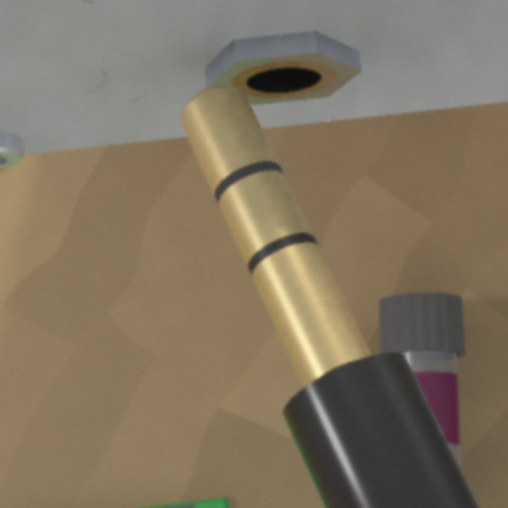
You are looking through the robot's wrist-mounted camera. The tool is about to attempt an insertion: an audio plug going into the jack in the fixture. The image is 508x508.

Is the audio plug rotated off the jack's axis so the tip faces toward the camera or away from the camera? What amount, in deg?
11° away

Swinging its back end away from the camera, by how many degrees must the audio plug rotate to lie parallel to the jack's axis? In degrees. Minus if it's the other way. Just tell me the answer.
11

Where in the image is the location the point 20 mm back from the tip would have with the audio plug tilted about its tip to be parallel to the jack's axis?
(229, 317)

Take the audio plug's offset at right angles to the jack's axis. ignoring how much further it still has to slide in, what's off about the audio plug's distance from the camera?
it's too close

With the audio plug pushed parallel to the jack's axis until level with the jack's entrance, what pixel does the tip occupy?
(206, 71)

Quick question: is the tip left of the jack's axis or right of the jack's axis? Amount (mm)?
7.0 mm left

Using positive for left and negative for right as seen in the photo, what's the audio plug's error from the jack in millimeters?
+7.0 mm

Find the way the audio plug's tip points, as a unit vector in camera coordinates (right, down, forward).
[-0.43, -0.85, 0.30]

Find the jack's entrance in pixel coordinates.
(284, 80)

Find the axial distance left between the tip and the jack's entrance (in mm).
2.7

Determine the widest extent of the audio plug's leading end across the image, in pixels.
49

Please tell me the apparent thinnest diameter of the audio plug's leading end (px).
24

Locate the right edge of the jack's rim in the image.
(321, 77)

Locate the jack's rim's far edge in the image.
(284, 92)

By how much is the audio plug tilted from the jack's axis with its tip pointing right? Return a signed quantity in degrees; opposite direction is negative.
-18

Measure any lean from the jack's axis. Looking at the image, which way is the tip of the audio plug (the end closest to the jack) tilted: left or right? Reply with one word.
left

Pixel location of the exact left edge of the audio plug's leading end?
(186, 108)

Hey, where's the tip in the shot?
(209, 100)
